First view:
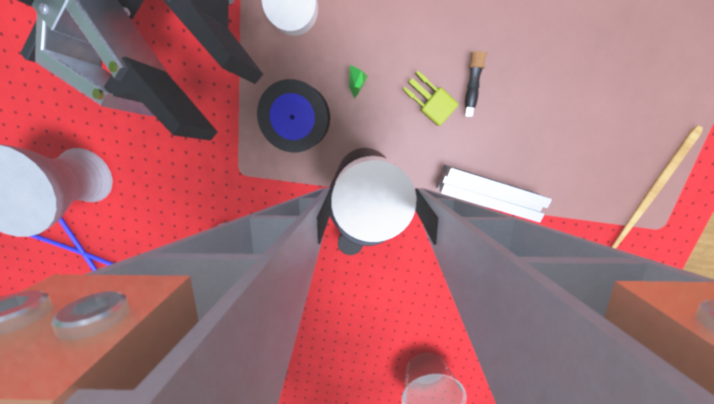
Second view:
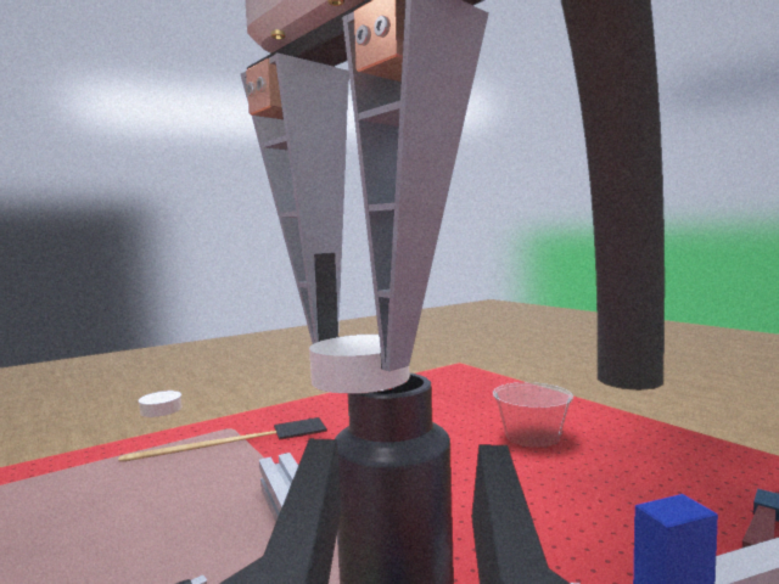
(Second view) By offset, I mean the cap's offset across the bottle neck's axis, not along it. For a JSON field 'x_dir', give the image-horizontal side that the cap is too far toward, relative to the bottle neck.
left

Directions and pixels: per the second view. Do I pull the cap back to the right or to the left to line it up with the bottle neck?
right

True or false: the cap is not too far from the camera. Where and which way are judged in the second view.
True
